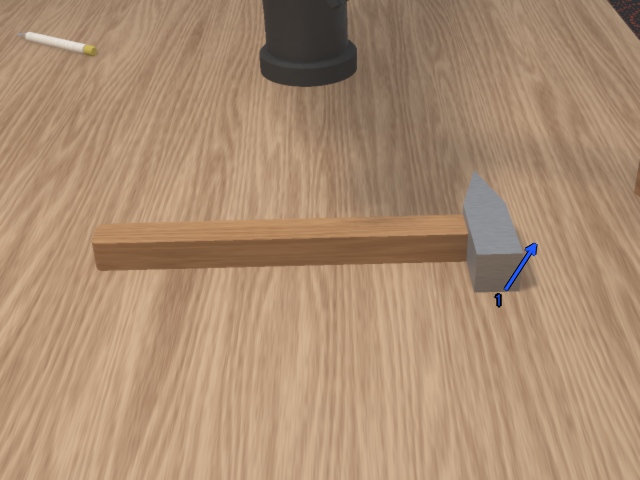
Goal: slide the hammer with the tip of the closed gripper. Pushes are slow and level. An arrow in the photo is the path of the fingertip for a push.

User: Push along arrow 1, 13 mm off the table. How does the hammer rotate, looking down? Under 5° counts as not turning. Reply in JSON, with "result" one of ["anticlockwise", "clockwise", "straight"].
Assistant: {"result": "anticlockwise"}

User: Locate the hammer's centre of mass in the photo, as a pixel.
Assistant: (460, 236)
